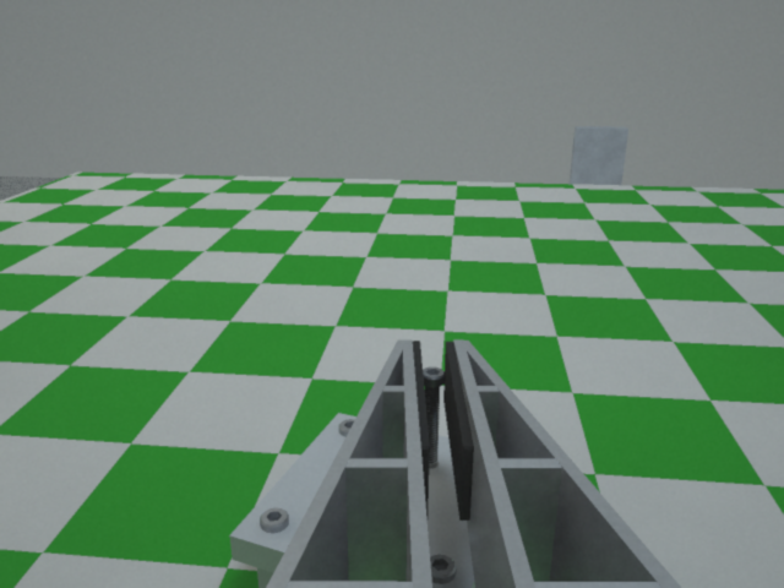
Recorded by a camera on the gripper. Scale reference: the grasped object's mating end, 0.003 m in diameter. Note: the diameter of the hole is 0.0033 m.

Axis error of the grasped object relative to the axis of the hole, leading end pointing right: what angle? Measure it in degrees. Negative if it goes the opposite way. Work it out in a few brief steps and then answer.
Leading end at (430, 460)
10 mm back along its center line: (431, 416)
If it were straight, that would be at (431, 416)
The difference has a component of 0.1 px right
At about 5.25 px/mm, that's 0.1 / 5.25 = 0.0 mm
Its tail end leans asin(0.0 / 10) = 0° that way
Final answer: 0

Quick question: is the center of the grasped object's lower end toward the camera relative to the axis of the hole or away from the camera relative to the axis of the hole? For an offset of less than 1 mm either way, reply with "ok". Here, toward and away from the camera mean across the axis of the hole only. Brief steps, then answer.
Leading end at (430, 460), hole at (430, 463)
Gap along the axis ≈ 1.1 mm
Pushed straight in, it lands at (430, 465)
Its miss has a component of 2.0 px toward the camera
Scale that way ≈ 3.05 px/mm
Offset = 2.0 / 3.05 = 0.7 mm
Final answer: ok

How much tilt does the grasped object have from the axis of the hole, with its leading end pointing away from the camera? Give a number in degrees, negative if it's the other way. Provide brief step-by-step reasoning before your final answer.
Leading end at (430, 460)
10 mm back along its center line: (431, 416)
If it were straight, that would be at (431, 416)
The difference has a component of 0.1 px toward the camera
At about 2.82 px/mm, that's 0.1 / 2.82 = 0.0 mm
Its tail end leans asin(0.0 / 10) = 0° that way
Final answer: 0
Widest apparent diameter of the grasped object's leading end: 15 px
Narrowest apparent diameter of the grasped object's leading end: 9 px
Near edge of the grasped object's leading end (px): (430, 465)
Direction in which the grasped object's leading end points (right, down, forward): [0.00, 0.93, 0.37]
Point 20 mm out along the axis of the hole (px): (433, 374)
